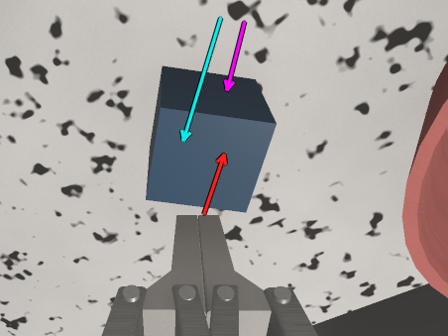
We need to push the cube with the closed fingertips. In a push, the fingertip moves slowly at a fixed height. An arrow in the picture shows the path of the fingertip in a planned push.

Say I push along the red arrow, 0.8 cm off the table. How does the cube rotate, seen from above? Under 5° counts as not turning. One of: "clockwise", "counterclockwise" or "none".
counterclockwise
